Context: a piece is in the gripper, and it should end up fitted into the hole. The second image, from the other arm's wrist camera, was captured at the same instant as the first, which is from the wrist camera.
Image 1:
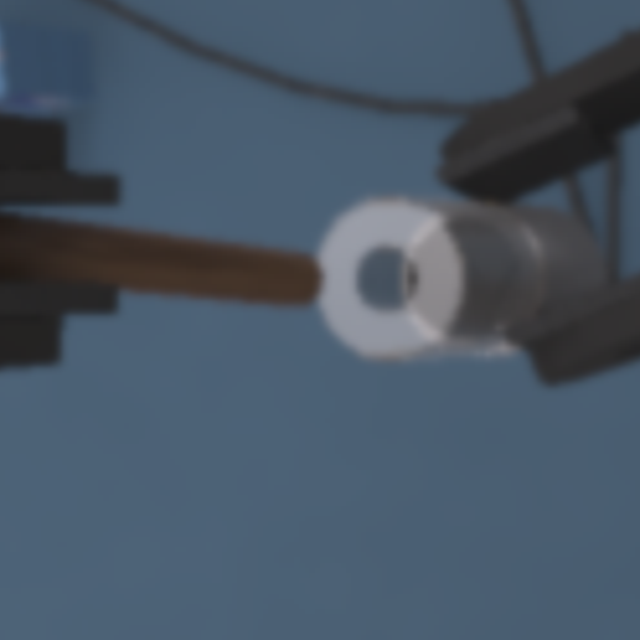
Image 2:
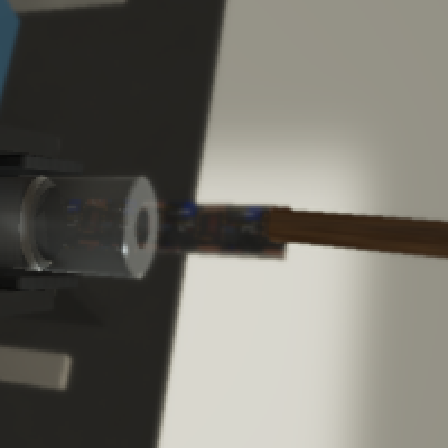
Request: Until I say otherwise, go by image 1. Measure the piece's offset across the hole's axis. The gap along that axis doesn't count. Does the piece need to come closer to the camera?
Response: No.

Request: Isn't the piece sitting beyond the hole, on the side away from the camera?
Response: No

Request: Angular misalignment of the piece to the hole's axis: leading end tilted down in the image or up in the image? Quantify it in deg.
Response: 4° down

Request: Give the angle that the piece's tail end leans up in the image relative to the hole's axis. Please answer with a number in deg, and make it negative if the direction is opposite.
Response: +4
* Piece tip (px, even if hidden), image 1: [303, 280]
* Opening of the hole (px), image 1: [386, 278]
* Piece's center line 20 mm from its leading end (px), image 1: [185, 266]
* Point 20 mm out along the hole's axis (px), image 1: [284, 279]
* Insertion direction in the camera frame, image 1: [0.69, -0.03, 0.72]
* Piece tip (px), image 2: [267, 224]
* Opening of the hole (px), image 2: [142, 227]
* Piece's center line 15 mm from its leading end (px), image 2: [372, 233]
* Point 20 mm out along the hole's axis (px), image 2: [261, 232]
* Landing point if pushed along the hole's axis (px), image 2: [137, 219]
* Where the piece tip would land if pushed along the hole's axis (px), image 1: [412, 279]

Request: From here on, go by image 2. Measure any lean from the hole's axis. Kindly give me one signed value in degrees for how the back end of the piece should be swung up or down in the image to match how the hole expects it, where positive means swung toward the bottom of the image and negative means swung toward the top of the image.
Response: -3°

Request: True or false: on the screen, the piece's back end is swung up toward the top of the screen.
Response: False

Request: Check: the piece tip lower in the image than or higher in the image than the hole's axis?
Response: Higher
